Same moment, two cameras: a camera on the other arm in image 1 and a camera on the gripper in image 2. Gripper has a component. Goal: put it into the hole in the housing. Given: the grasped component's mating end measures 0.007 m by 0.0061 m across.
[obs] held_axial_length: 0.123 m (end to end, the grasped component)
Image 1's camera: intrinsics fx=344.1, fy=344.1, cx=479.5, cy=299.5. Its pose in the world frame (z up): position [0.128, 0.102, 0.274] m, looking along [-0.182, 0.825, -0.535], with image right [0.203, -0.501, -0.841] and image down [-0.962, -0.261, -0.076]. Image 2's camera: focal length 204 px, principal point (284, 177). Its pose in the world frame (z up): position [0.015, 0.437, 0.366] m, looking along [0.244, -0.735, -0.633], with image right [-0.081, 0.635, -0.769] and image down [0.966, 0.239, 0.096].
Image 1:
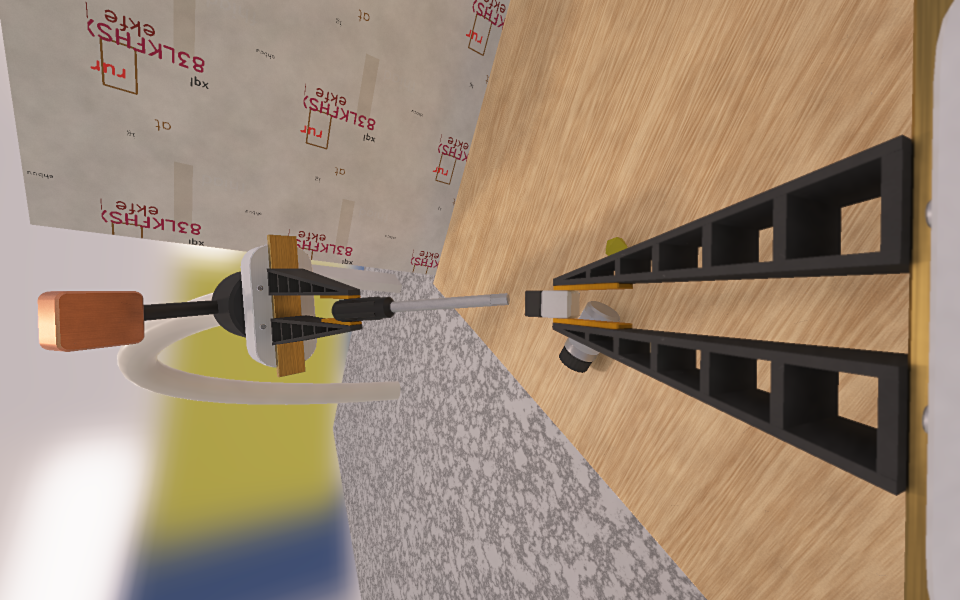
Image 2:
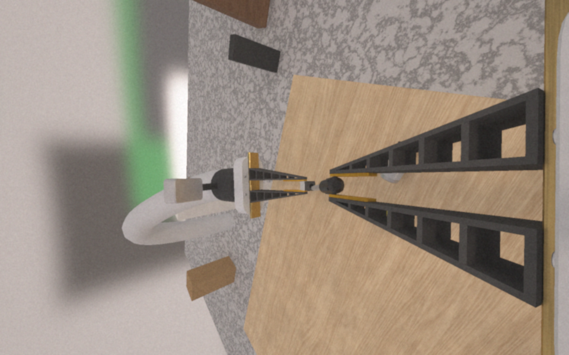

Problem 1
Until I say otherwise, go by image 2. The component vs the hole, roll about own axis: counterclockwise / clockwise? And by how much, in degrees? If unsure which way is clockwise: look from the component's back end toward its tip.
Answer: Unclear from this view: somewhere between 33 degrees clockwise and 2 degrees counterclockwise. I'd look again from closer, or from another side.

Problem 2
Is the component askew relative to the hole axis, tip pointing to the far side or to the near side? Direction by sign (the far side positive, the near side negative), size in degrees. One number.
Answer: 21

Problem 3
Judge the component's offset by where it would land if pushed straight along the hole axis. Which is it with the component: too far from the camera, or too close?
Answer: Too close to the camera, 3 mm.
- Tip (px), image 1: (508, 299)
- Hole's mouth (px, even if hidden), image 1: (530, 303)
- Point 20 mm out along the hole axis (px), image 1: (501, 302)
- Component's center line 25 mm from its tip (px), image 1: (467, 301)
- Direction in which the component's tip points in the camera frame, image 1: [0.94, -0.07, -0.32]
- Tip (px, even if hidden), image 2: (313, 188)
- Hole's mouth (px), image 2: (311, 186)
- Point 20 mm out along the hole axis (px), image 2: (318, 186)
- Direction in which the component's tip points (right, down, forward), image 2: [-0.01, 0.07, 1.00]
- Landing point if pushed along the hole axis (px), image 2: (309, 187)
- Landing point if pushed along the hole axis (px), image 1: (527, 299)
